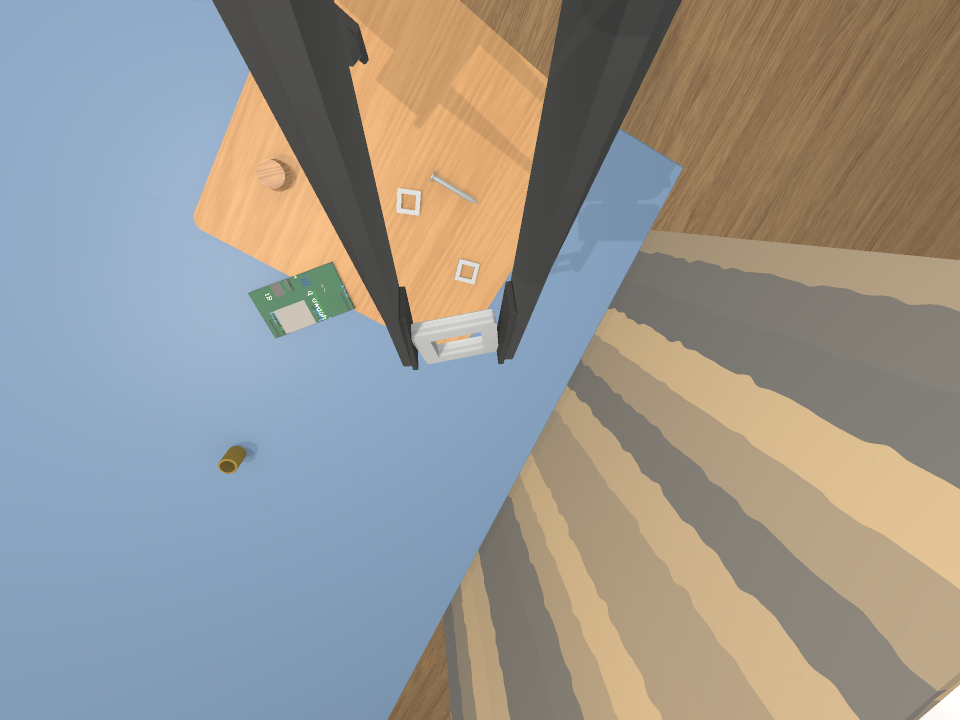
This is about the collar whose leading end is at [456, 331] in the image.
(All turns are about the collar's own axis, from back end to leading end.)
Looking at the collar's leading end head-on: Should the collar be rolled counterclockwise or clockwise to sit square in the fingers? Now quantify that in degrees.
8° counterclockwise
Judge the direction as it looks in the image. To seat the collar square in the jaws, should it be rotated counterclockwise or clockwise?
Clockwise
